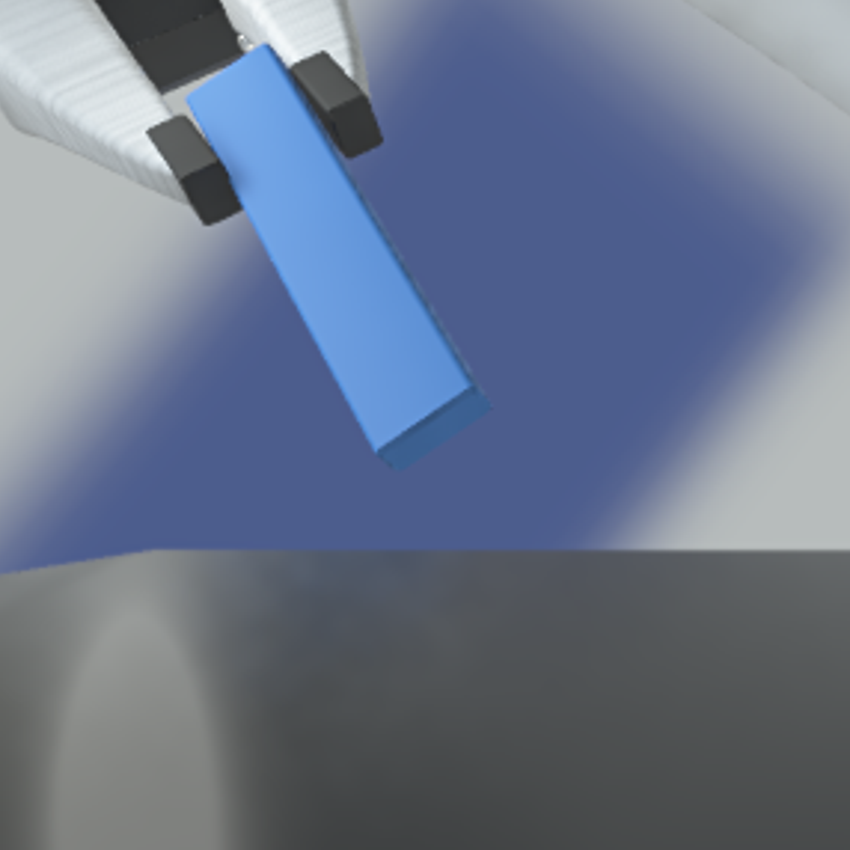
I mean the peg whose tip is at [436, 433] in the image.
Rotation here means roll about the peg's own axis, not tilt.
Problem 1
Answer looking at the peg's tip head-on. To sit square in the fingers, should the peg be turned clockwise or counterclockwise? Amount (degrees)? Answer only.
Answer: 16° clockwise
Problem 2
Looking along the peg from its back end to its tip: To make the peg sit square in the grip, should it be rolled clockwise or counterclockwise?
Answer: Counterclockwise
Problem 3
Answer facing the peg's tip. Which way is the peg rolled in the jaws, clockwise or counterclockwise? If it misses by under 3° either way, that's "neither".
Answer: Counterclockwise
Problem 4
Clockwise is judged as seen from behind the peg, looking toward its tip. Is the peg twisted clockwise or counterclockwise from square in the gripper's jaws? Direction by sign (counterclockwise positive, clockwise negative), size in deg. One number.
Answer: -16
